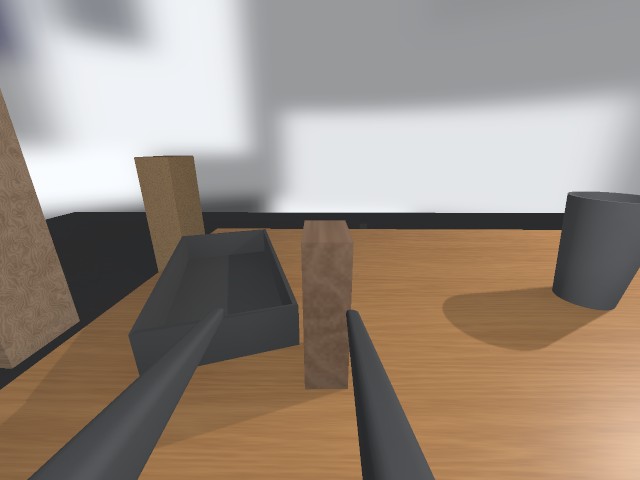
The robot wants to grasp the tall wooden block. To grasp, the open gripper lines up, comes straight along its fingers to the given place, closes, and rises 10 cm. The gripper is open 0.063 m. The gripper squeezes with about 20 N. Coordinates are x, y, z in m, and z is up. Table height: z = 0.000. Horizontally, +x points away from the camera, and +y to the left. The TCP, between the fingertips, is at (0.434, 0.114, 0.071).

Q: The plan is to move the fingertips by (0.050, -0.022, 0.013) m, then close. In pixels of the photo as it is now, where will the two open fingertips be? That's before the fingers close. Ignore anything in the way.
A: (279, 253) and (372, 254)

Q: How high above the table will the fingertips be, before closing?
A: 0.084 m

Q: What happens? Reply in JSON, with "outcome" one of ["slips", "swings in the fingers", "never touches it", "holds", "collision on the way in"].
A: {"outcome": "holds"}

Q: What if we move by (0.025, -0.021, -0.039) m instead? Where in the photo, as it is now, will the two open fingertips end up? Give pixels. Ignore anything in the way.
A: (276, 341) and (373, 342)

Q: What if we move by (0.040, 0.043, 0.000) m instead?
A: (178, 277) and (273, 278)

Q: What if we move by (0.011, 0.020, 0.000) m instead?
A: (195, 301) and (308, 302)

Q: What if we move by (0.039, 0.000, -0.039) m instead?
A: (249, 327) and (339, 328)

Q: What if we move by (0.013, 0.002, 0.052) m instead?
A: (217, 209) and (342, 209)

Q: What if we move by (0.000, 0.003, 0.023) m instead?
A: (212, 272) and (341, 273)

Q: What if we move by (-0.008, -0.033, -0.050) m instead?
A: (290, 398) and (405, 401)
